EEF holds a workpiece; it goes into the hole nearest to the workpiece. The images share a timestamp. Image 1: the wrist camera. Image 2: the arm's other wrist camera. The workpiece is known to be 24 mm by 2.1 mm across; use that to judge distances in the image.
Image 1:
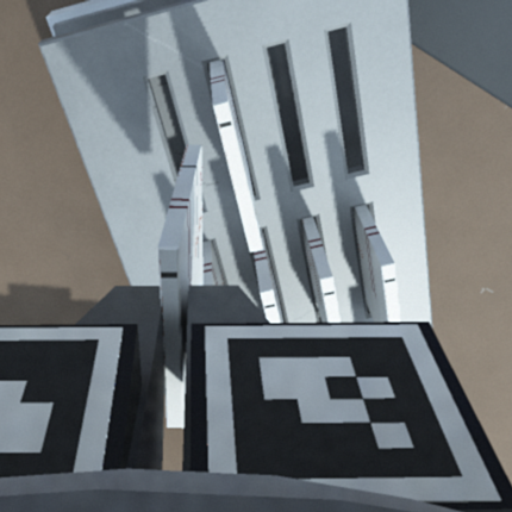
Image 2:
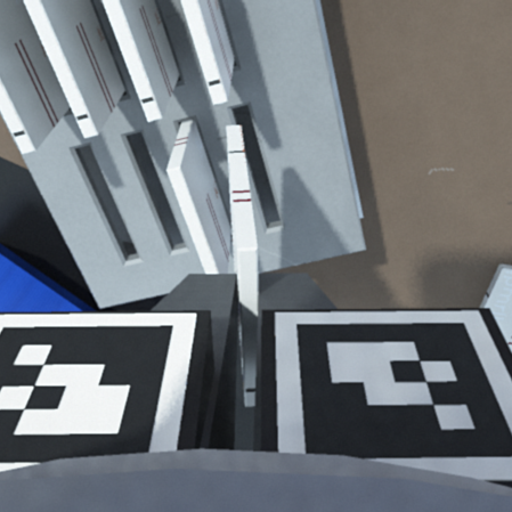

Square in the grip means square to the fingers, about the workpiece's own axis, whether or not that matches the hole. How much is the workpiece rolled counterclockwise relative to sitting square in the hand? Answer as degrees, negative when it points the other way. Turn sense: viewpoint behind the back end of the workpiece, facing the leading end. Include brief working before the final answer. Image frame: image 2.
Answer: Across its leading end, its midline runs from [230, 198] to [243, 197]
Square in the fingers, that would run from [230, 198] to [243, 197]
So it's rolled about 0°
Answer: 0
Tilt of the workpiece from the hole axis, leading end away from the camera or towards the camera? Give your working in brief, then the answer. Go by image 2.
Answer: If it were straight, the workpiece would be seen about 27° from end-on
It's seen about 29° from end-on
Its back end leans 29 - 27 = 2° away from the camera, so its leading end points towards the camera
Answer: towards
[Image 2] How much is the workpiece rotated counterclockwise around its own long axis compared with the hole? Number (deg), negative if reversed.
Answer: -14
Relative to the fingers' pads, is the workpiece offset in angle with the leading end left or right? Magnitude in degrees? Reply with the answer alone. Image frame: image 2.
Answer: left, 5°
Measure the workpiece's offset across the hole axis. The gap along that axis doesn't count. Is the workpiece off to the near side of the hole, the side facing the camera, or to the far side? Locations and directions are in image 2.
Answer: near
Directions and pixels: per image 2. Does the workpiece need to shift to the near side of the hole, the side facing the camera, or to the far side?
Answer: far
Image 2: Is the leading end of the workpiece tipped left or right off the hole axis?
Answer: left
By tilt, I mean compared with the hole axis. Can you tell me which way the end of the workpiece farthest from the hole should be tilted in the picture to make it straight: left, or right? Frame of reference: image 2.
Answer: Left
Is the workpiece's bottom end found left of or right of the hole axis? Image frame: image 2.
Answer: left
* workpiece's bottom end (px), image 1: [195, 221]
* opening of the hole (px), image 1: [177, 148]
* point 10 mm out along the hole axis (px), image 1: [175, 172]
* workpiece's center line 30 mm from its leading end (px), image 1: [174, 335]
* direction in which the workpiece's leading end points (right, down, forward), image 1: [0.06, -0.51, 0.86]
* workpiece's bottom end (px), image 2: [237, 198]
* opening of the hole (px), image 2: [258, 171]
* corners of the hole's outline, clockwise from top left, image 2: [231, 110], [247, 105], [282, 227], [267, 230]
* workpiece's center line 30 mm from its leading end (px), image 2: [249, 324]
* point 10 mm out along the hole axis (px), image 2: [257, 196]
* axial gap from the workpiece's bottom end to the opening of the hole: 18.9 mm
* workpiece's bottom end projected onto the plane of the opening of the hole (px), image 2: [240, 150]
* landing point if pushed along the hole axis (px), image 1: [195, 170]
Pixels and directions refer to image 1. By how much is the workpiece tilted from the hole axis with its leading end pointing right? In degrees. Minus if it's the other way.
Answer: 5
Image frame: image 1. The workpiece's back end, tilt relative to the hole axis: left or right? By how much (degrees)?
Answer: left, 5°
